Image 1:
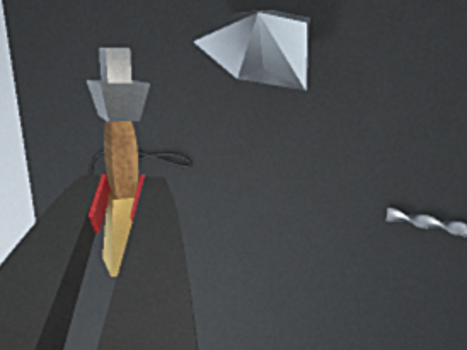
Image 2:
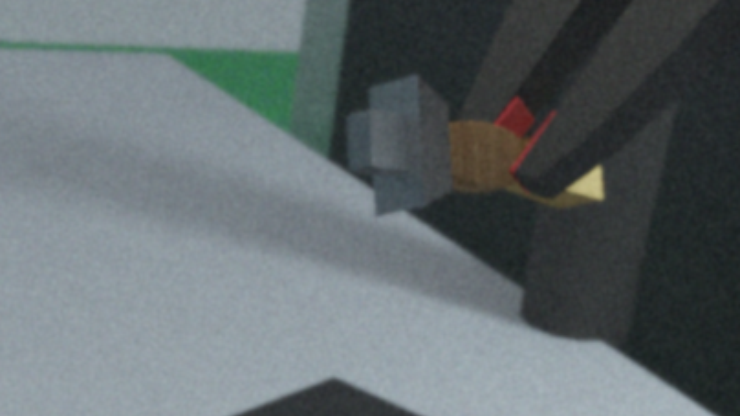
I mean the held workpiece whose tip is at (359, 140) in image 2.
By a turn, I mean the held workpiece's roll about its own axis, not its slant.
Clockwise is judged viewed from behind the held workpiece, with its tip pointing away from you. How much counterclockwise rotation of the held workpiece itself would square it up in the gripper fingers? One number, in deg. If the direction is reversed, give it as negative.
26.8
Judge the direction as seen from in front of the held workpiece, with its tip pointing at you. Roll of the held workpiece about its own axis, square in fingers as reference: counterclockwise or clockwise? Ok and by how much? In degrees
26.8 degrees counterclockwise
